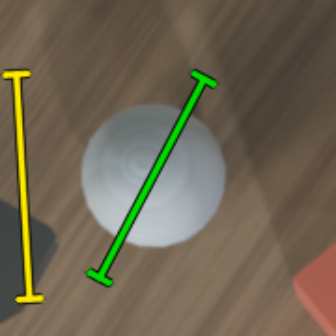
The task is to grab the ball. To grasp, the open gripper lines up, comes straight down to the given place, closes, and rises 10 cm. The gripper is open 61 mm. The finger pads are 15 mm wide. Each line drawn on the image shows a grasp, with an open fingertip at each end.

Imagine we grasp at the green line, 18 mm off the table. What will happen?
It's held firmly, and lifts cleanly.
